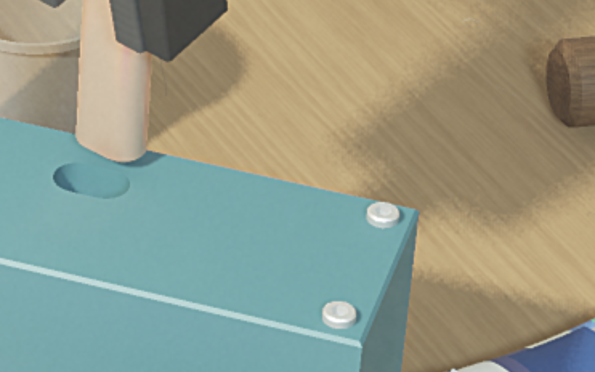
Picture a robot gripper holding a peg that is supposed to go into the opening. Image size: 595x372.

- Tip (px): (111, 145)
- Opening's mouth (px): (91, 180)
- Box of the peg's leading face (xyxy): [80, 129, 141, 162]
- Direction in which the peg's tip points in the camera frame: [-0.04, 0.85, 0.53]
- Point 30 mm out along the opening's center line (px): (98, 41)
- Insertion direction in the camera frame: [-0.04, 0.85, 0.53]
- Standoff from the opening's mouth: 2 mm

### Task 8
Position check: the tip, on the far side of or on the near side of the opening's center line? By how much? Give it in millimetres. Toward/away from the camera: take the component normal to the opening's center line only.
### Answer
Far side, 8 mm

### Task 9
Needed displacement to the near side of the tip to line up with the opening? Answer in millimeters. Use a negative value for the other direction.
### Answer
+8

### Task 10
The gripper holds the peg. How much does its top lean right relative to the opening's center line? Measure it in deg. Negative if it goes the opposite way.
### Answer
0

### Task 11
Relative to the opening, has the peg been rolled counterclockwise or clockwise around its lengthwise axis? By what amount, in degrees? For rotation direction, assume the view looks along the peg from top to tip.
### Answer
Clockwise, 20°

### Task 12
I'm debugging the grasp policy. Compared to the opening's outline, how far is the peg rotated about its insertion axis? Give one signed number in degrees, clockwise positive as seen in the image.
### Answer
20°

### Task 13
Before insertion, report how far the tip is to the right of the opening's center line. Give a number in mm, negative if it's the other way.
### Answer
+3

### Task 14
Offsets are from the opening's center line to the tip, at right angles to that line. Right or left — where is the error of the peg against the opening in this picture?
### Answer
Right
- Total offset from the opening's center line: 9 mm
